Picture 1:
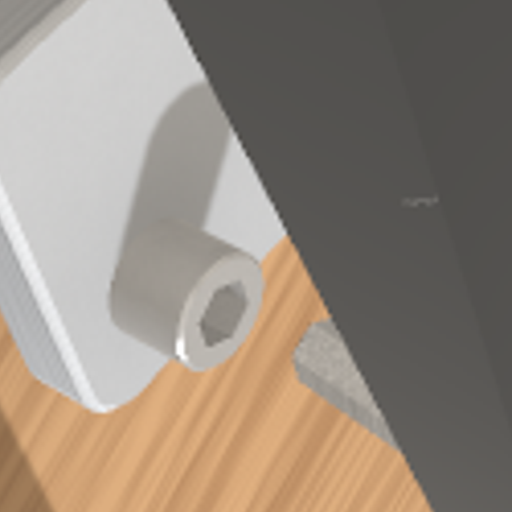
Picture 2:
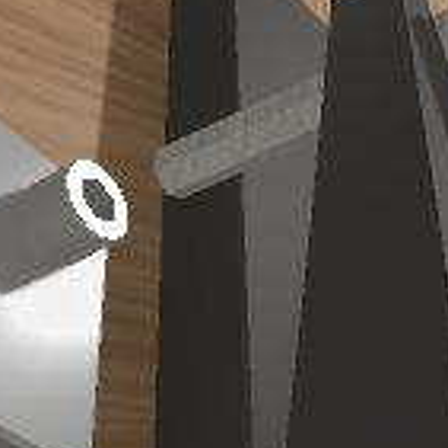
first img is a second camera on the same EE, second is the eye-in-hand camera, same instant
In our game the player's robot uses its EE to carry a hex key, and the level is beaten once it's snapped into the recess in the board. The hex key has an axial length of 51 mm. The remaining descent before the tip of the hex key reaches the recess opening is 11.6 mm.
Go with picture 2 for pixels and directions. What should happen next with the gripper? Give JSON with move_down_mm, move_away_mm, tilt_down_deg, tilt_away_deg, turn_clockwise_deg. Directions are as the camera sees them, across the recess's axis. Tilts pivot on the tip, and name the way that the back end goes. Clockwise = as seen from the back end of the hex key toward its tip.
{"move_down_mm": -1.5, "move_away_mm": 2.1, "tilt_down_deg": -5, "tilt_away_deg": -4, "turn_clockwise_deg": -2}
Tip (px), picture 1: x=315, y=345
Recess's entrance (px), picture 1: x=224, y=313
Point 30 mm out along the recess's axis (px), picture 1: x=484, y=451
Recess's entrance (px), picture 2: x=98, y=199
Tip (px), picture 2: x=165, y=175
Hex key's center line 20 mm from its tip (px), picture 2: x=307, y=111
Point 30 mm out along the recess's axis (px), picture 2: x=283, y=91
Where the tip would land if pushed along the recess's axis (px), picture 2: x=96, y=213
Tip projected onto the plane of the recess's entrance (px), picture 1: x=218, y=295
